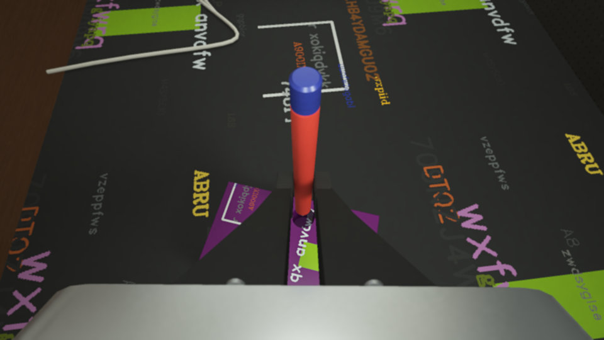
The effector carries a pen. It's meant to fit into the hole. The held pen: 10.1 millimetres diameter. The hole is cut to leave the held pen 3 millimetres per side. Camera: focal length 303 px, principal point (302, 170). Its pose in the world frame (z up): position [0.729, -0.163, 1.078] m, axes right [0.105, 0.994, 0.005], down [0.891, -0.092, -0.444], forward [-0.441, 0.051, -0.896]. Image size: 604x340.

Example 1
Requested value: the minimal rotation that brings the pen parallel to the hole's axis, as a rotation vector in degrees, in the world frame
[0, 0, 0]
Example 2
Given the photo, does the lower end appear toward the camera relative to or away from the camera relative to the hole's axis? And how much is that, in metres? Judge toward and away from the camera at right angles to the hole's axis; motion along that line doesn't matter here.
toward, 0.001 m
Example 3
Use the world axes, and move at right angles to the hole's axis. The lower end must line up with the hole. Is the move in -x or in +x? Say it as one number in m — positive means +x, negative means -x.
-0.001
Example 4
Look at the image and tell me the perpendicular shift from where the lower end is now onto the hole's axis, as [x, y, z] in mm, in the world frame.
[-1.0, 0.6, 0.0]
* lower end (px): (302, 215)
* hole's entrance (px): (303, 217)
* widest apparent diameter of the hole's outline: 23 px
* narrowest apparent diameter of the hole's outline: 22 px
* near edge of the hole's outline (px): (303, 228)
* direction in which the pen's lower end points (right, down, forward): [0.00, 0.44, 0.90]
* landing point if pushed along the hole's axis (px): (302, 218)
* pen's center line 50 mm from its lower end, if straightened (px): (303, 186)
